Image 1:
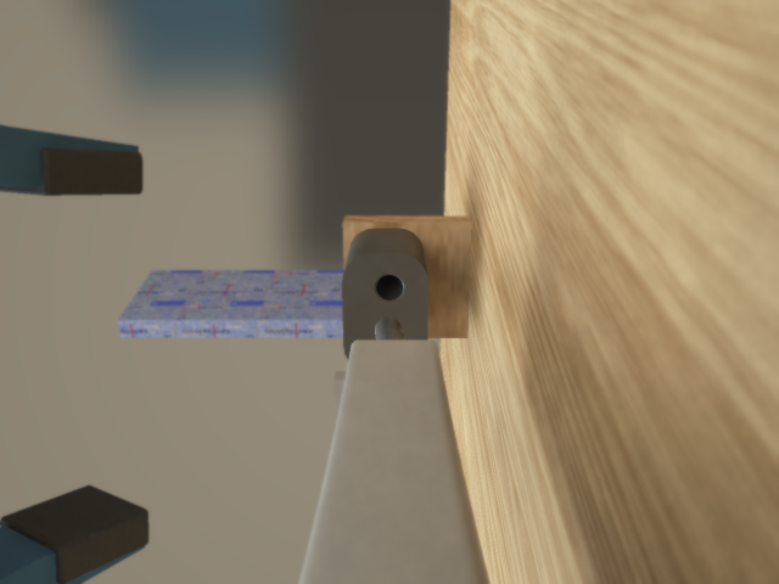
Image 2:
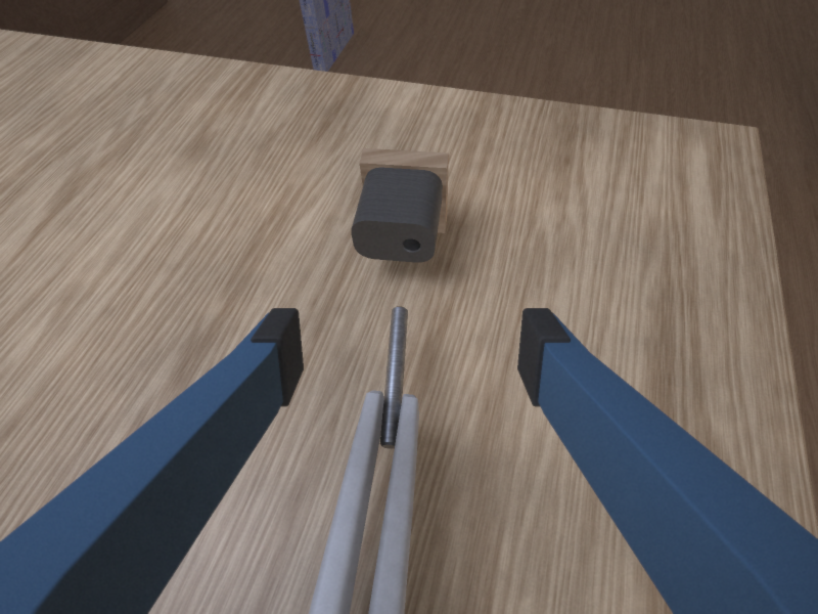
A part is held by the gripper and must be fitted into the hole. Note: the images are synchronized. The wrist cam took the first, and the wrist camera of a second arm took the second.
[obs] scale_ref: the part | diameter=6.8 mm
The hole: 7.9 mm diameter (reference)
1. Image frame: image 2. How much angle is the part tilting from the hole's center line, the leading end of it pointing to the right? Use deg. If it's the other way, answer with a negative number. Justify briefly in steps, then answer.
Leading end at (400, 309)
50 mm back along its center line: (390, 428)
If it were straight, that would be at (379, 424)
The difference has a component of 12.1 px to the right
At about 2.79 px/mm, that's 12.1 / 2.79 = 4.3 mm
Its tail end leans asin(4.3 / 50) = 5° that way, so its leading end points to the left
=> -5

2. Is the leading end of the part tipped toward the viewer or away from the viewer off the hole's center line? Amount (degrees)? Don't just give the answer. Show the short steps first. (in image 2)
If it were straight, the part would be seen about 56° from end-on
It's seen about 60° from end-on
Its tail end leans 60 - 56 = 4° away from the viewer, so its leading end points toward the viewer
=> 4 deg toward
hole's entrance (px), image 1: (389, 288)
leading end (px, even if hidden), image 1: (387, 329)
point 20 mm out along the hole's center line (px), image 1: (389, 309)
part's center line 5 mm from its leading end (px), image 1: (389, 334)
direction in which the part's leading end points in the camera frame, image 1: [-0.08, -0.22, 0.97]
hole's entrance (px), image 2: (411, 245)
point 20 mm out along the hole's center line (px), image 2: (405, 280)
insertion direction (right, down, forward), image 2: [0.13, -0.82, 0.55]
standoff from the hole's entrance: 35.3 mm
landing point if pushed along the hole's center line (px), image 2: (411, 245)
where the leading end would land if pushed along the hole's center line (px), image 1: (388, 288)
